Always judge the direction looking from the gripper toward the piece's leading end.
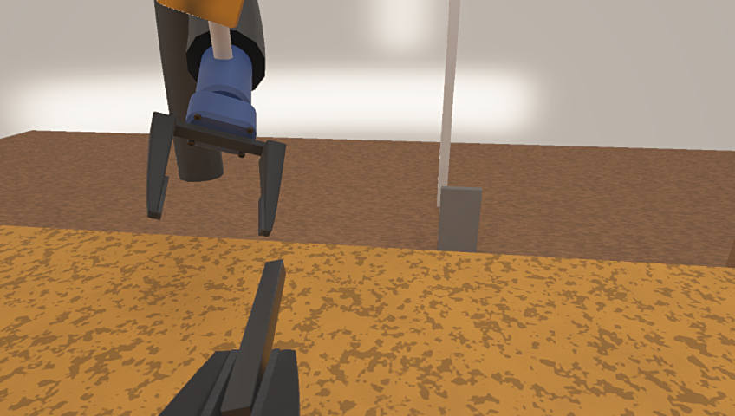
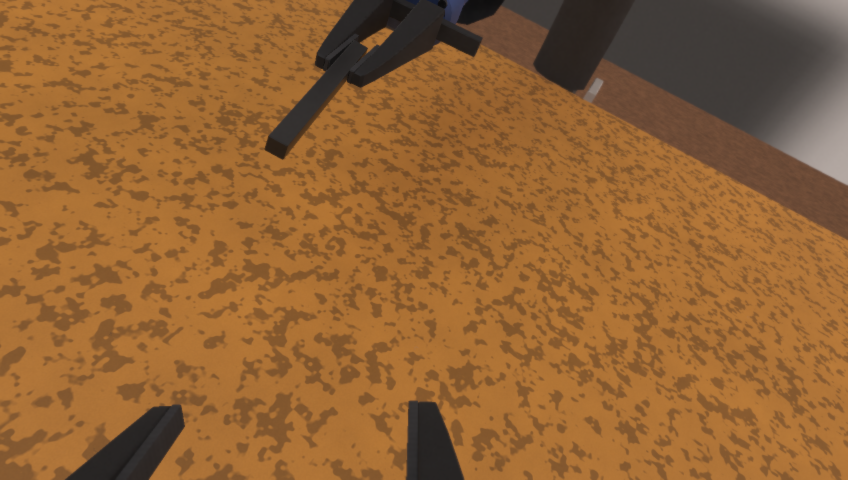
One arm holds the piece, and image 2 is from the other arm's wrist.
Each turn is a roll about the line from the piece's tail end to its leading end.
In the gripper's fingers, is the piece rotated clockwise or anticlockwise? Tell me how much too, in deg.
7.6 degrees anticlockwise

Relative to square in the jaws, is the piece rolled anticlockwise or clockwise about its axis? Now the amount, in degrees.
7.6 degrees anticlockwise

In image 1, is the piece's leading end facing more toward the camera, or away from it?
Away
